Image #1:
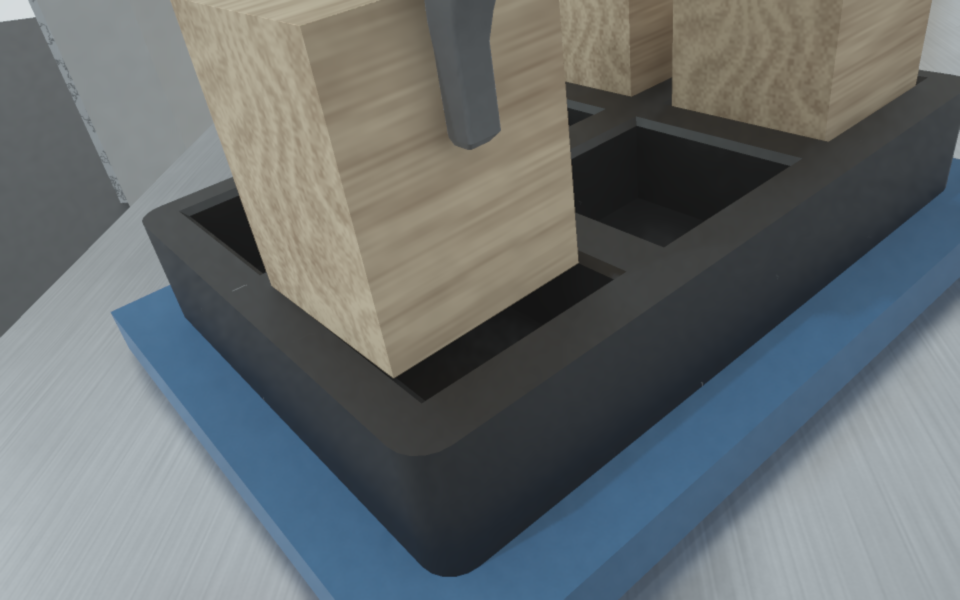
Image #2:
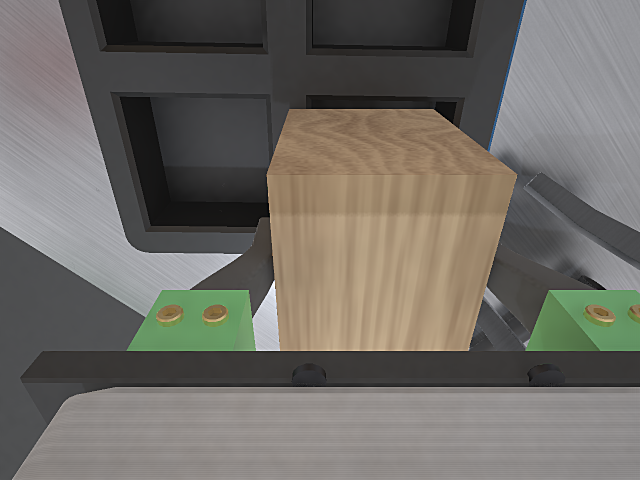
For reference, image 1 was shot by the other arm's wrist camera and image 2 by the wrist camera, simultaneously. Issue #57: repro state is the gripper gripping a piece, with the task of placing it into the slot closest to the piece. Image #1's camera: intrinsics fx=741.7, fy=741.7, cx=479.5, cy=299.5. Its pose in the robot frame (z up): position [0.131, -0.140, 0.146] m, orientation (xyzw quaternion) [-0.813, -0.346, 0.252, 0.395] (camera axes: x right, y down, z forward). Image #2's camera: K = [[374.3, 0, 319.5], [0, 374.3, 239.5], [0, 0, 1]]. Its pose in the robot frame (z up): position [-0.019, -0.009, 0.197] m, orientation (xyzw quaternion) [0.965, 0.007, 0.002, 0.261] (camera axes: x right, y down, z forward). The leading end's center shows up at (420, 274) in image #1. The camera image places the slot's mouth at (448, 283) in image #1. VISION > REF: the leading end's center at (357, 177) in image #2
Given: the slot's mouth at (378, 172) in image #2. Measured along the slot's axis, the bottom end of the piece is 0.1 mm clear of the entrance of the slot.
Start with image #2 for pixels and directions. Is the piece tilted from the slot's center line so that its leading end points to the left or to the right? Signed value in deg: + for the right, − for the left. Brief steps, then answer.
Leading end at (357, 177)
50 mm back along its center line: (372, 238)
If it were straight, that would be at (372, 238)
The difference has a component of 0.0 px to the right
At about 3.42 px/mm, that's 0.0 / 3.42 = 0.0 mm
Its tail end leans asin(0.0 / 50) = 0° that way
So: 0

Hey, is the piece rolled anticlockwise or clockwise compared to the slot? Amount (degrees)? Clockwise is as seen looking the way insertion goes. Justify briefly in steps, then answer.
Across its leading end, its midline runs from (292, 177) to (423, 177)
Matched to the slot, that would run from (292, 176) to (423, 178)
So it's rolled about 1° anticlockwise
So: 1° anticlockwise

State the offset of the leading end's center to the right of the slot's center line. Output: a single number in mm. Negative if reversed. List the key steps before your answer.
Leading end at (357, 177), slot at (378, 172)
Gap along the axis ≈ 0.1 mm
Pushed straight in, it lands at (357, 177)
Its miss has a component of 21.2 px to the left
Scale that way ≈ 2.48 px/mm
Offset = 21.2 / 2.48 = 8.5 mm
So: -8.5
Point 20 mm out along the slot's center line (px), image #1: (434, 208)
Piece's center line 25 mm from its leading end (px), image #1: (400, 181)
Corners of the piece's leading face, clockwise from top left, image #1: (271, 285), (439, 201), (578, 262), (393, 378)
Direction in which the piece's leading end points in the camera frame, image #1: [0.14, 0.82, 0.56]
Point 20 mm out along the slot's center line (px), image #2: (385, 191)
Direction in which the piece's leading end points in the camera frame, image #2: [0.00, -0.50, 0.86]
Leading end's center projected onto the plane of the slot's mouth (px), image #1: (420, 275)

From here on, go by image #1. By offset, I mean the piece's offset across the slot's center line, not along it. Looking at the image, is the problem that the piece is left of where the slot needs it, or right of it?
It's left of it.

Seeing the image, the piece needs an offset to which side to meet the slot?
The right
